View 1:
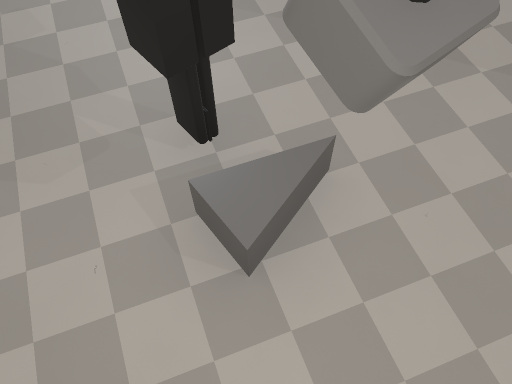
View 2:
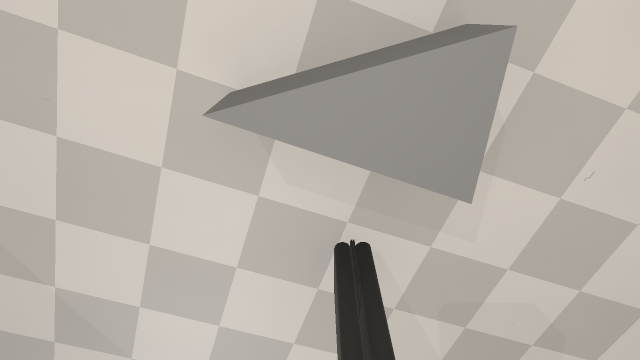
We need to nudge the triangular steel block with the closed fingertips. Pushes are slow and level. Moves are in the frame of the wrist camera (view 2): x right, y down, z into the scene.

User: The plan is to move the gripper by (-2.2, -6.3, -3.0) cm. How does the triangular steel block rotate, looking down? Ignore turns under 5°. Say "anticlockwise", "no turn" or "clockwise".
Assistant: clockwise

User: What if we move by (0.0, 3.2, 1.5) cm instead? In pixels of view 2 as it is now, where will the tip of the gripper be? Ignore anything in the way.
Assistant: (348, 337)

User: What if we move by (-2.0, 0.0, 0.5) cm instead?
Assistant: (298, 263)
